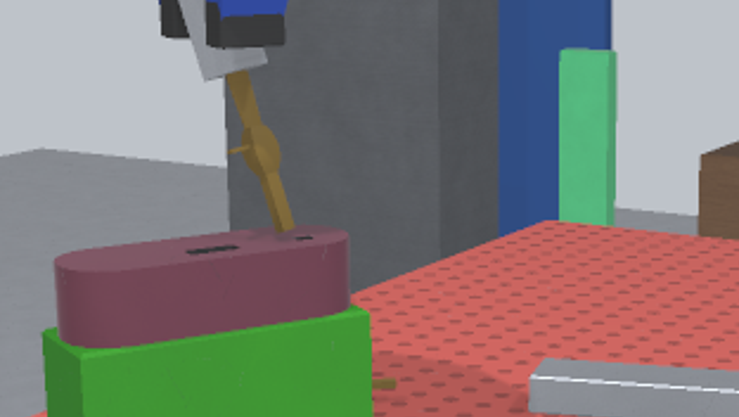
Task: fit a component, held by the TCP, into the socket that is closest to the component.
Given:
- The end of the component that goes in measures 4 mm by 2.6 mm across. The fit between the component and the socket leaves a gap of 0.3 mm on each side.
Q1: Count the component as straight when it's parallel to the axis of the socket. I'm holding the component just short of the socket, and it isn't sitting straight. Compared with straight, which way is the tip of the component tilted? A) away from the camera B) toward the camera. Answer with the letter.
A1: B
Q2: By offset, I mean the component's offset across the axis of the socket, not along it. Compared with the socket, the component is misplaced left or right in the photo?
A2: Left
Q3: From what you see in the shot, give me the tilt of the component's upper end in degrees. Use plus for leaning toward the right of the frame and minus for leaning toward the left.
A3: -16°
